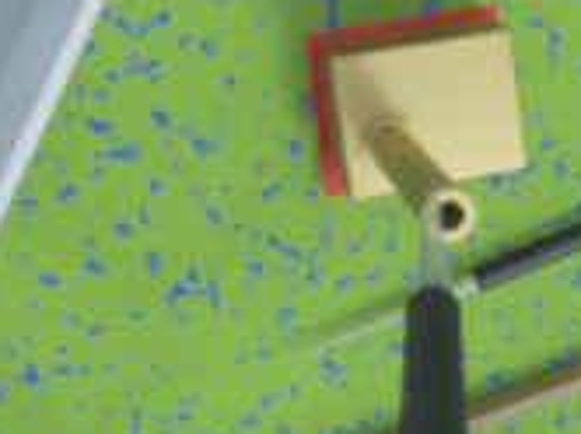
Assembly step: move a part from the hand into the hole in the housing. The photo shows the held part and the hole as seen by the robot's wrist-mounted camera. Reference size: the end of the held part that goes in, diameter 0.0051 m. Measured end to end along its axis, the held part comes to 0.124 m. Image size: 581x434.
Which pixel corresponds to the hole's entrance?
[449, 216]
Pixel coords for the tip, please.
[432, 186]
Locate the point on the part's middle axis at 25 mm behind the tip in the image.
[432, 238]
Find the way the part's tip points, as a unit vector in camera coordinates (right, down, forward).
[0.00, -0.21, 0.98]
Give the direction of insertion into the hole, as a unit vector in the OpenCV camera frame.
[-0.22, -0.18, 0.96]
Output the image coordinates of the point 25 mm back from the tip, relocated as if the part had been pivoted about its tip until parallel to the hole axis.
[472, 232]
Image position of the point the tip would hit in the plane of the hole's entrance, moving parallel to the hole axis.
[408, 158]
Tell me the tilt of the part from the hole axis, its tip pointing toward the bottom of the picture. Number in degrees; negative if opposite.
-1
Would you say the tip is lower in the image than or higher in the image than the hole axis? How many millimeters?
10.6 mm higher
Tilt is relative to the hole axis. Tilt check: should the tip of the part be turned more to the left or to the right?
left
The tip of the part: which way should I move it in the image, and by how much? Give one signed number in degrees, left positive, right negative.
13°
